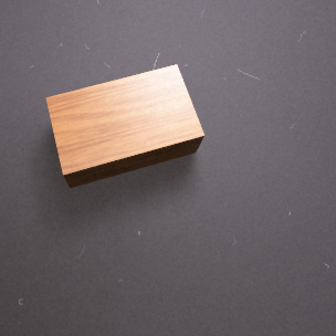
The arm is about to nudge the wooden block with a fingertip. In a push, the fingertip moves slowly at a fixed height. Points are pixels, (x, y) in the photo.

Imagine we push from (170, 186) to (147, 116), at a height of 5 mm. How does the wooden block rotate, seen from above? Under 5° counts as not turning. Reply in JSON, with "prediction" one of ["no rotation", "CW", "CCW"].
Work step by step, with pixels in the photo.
In the photo, it goes mostly up.
The center of mass is at (123, 126). Projected to the push's height, it's at (123, 132).
The push's line passes right of the center of mass.
Pushing up, right of the center of mass, turns it counterclockwise.
Answer: {"prediction": "CCW"}
